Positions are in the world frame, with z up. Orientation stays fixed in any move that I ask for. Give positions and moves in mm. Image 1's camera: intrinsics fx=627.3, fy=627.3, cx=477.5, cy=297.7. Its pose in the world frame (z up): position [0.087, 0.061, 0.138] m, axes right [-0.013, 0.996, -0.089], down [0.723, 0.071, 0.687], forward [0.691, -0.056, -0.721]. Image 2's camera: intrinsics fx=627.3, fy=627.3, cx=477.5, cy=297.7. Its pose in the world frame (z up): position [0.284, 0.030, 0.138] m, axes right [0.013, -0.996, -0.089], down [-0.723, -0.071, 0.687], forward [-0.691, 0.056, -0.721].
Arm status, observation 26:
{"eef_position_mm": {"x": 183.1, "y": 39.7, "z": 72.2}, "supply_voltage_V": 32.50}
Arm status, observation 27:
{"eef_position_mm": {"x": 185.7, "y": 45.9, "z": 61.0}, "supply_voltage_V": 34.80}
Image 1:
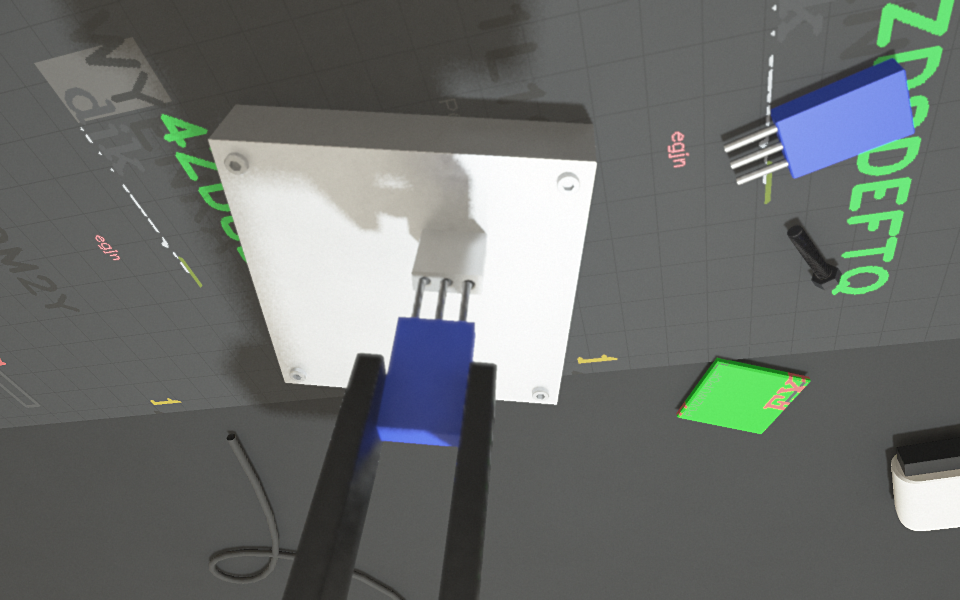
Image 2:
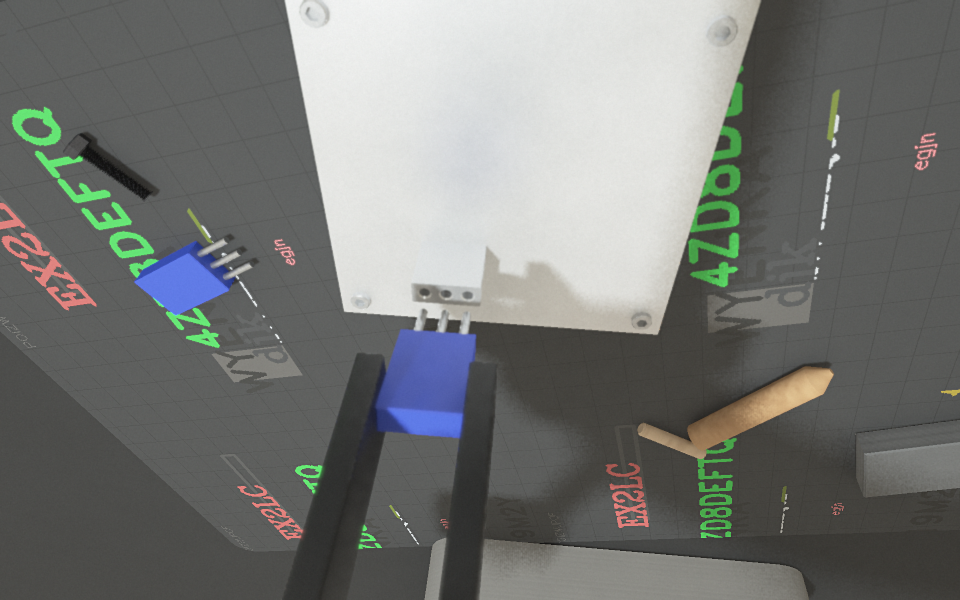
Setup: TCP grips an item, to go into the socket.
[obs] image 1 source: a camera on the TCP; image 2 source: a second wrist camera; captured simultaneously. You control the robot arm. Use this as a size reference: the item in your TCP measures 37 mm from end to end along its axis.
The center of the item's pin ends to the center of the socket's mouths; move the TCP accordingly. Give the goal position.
{"x": 188.7, "y": 46.0, "z": 57.8}
